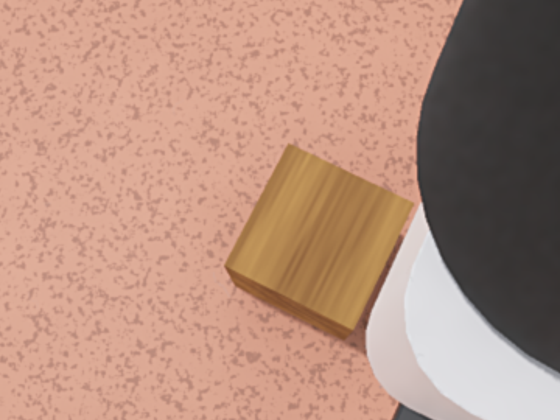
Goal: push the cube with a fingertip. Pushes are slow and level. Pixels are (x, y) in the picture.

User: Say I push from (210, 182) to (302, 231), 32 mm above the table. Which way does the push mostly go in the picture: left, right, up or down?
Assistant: right

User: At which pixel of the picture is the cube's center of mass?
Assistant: (317, 247)

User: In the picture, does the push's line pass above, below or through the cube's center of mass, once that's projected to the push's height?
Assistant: Through it

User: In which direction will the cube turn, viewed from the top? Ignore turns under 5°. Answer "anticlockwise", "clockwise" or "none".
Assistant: none
